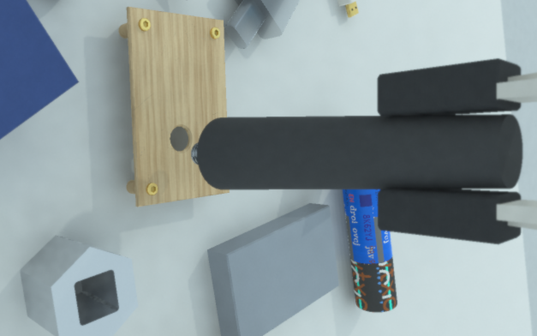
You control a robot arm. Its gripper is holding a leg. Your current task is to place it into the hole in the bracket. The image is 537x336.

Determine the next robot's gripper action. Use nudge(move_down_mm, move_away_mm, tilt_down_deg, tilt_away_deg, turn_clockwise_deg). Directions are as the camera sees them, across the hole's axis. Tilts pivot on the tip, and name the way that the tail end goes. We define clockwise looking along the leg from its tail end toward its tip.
nudge(-5.2, 0.5, 1, -2, 0)
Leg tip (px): [198, 153]
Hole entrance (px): [181, 138]
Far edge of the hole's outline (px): [191, 138]
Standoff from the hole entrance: 10.3 mm
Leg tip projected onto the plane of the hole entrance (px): [180, 153]
